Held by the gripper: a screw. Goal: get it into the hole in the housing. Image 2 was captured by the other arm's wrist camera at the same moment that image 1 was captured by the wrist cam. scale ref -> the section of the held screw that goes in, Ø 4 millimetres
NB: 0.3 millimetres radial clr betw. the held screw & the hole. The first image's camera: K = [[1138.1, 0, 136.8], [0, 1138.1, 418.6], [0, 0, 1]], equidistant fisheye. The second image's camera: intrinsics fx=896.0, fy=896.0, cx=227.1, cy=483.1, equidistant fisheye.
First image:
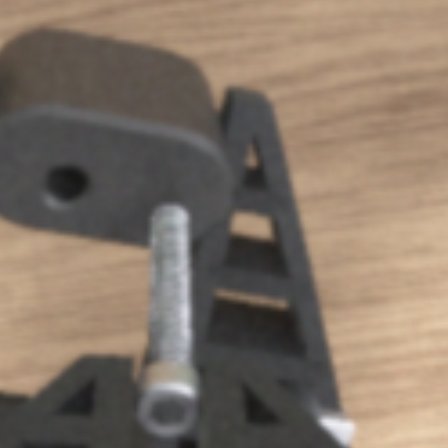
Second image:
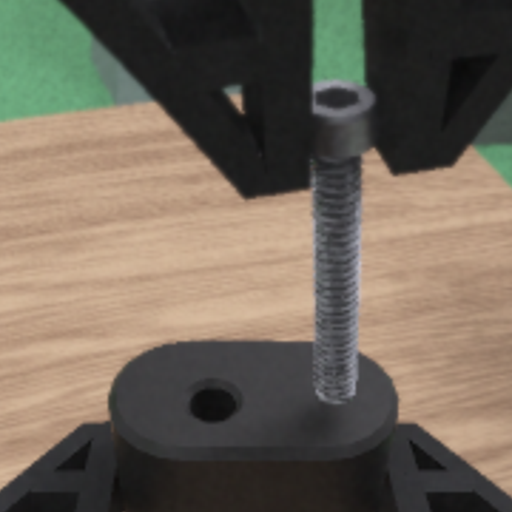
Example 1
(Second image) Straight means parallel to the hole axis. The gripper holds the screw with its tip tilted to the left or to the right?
The tip is tilted to the right.
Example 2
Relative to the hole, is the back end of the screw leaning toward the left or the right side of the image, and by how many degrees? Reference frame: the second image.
Toward the left side, 5 degrees
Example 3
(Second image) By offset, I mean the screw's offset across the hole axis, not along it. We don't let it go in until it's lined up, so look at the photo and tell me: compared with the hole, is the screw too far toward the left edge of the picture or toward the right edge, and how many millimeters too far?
Toward the right edge, 11.7 mm
